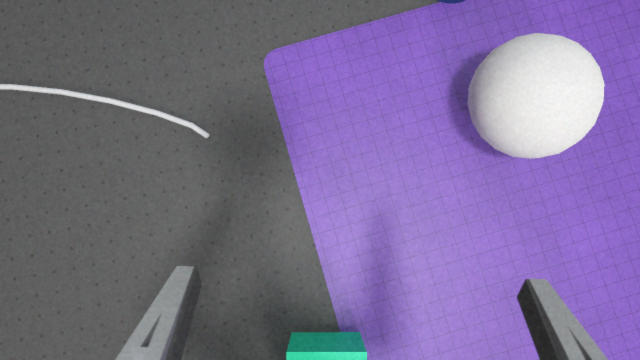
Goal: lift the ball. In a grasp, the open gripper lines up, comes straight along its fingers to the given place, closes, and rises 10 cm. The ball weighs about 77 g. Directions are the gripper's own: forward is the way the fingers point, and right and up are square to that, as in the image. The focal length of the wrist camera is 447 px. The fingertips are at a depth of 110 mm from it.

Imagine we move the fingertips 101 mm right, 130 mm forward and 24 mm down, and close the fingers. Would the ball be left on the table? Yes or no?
No
